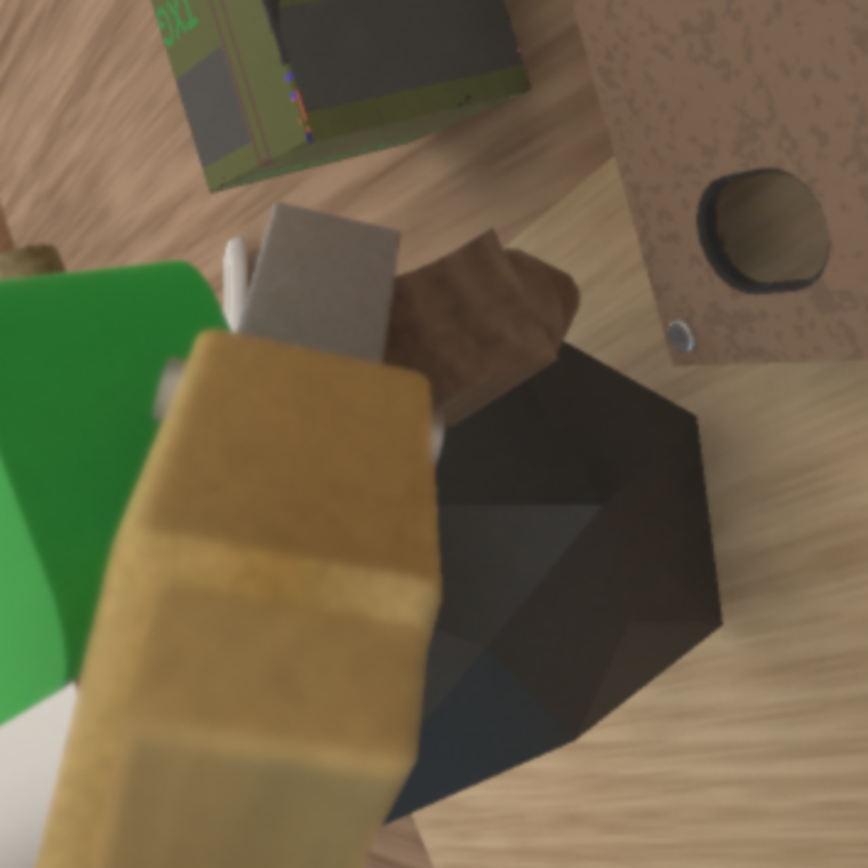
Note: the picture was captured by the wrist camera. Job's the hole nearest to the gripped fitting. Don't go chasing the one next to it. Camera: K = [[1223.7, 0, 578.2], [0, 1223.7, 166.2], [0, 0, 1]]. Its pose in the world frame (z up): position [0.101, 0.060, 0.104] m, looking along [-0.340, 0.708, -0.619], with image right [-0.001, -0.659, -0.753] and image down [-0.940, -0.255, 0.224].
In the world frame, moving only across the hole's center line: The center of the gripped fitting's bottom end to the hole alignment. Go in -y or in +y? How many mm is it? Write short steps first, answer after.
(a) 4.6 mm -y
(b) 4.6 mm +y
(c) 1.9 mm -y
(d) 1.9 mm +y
Move down in the image ≈ 1.7 mm, along [-0.84, -0.54, 0.00]
Move away from the camera ≈ -1.2 mm, along [-0.54, 0.84, 0.00]
y: 1.7 × -0.54 + -1.2 × 0.84 = -1.9 mm
=> c
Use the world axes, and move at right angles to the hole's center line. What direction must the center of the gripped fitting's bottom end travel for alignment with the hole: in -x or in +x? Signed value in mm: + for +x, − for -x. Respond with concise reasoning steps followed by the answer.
Move down in the image ≈ 1.7 mm, along [-0.84, -0.54, 0.00]
Move away from the camera ≈ -1.2 mm, along [-0.54, 0.84, 0.00]
x: 1.7 × -0.84 + -1.2 × -0.54 = -0.8 mm
=> -0.8
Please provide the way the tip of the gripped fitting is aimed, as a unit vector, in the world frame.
[-0.02, 0.05, -1.00]
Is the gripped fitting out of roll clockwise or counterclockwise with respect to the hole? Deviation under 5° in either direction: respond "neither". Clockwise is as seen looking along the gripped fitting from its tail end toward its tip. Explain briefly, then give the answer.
Across its tip, its midline runs from (548, 276) to (568, 317)
Matched to the hole, that would run from (552, 275) to (564, 319)
So it's rolled about 18° counterclockwise
=> counterclockwise
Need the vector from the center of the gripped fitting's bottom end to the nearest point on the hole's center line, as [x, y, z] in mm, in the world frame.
[-0.8, -1.9, 0.0]
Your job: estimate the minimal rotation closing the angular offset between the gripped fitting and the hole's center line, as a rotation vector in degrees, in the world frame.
[-3, -1, 0]
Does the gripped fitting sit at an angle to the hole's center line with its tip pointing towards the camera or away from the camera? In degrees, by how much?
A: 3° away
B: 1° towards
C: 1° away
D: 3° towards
A
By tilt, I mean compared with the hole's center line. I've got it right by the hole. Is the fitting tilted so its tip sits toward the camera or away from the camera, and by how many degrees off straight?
Tip away from the camera, 3°
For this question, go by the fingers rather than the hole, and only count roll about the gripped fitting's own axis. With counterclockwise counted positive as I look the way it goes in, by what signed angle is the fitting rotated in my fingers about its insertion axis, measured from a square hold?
-22°
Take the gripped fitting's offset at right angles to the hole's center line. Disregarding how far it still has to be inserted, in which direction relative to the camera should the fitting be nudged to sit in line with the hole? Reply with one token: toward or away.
toward
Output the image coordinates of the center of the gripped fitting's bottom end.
(558, 297)
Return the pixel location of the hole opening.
(759, 232)
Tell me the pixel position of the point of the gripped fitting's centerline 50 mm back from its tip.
(215, 432)
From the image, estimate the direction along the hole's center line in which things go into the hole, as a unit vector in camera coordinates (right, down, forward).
[0.75, -0.22, 0.62]
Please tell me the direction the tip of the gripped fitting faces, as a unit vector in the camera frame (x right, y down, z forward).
[0.72, -0.22, 0.66]
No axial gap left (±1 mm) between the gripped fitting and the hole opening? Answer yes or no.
no
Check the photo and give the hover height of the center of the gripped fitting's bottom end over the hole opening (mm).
38.5 mm
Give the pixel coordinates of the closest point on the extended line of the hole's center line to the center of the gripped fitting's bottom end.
(567, 307)
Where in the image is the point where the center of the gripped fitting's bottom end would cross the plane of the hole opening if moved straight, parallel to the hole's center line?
(750, 224)
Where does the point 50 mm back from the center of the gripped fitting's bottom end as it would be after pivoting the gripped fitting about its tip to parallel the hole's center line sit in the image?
(205, 431)
